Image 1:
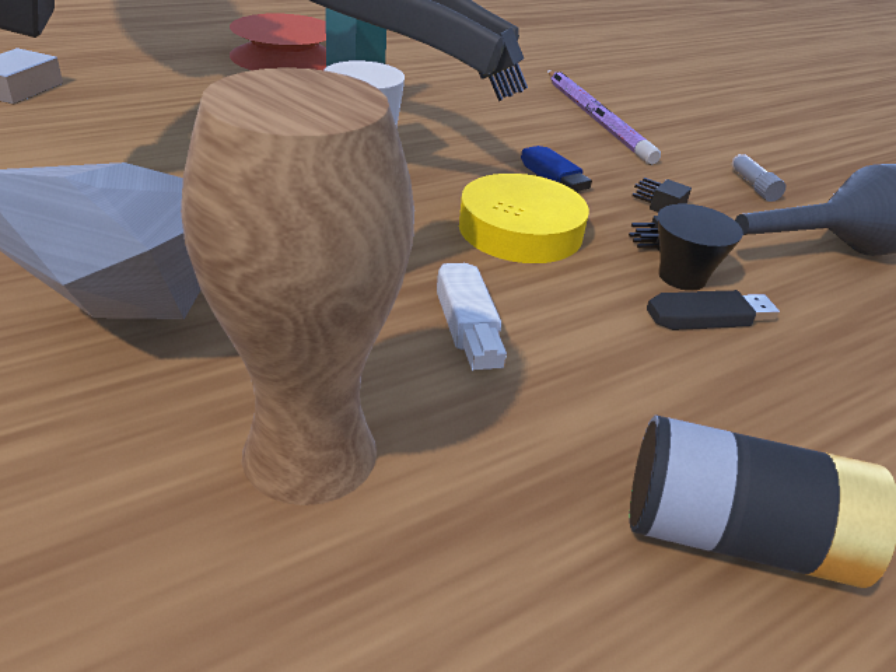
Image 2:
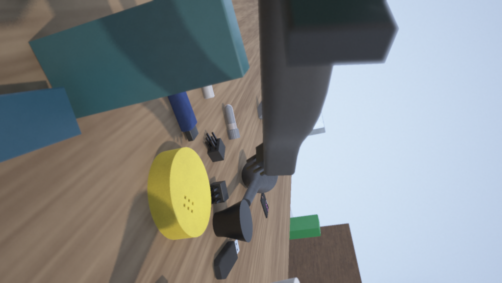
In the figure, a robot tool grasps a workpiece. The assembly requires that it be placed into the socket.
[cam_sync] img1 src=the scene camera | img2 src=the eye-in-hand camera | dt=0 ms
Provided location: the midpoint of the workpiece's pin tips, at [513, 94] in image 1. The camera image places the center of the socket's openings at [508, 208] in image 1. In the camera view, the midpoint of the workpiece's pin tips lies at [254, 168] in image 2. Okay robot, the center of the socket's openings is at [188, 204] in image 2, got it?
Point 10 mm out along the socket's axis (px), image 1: [511, 188]
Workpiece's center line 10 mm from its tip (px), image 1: [503, 71]
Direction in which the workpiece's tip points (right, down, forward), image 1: [0.42, 0.84, 0.35]
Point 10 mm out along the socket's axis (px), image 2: [203, 201]
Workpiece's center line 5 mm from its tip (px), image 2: [259, 164]
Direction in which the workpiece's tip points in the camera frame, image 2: [-0.63, 0.44, 0.64]
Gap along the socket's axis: 46 mm
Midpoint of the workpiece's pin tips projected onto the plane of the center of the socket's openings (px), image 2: [183, 180]
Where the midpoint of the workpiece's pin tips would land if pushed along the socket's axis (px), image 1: [499, 192]
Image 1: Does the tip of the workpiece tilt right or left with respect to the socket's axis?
Right
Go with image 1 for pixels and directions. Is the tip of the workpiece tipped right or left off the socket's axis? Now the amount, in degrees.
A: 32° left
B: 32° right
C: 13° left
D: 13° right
B
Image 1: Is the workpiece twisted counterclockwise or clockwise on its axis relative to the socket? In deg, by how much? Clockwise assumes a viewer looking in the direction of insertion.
0°
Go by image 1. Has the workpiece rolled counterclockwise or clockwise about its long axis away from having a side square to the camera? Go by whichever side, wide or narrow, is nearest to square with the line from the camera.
Clockwise
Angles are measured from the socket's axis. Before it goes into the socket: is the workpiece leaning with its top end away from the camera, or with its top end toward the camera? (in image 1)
away
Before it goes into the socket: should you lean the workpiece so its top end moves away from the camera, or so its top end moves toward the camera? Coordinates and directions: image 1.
toward
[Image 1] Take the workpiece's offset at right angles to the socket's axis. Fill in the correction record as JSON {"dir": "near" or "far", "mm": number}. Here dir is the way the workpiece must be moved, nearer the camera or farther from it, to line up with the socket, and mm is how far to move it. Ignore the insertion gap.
{"dir": "near", "mm": 14}
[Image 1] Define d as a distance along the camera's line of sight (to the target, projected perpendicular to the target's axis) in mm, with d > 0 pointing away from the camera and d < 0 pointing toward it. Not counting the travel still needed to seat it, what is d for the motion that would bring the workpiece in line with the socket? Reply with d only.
-14
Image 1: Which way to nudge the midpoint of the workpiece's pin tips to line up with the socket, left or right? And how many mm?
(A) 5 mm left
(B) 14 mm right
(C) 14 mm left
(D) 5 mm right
D
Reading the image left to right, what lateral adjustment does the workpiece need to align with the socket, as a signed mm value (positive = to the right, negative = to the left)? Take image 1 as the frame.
+5 mm
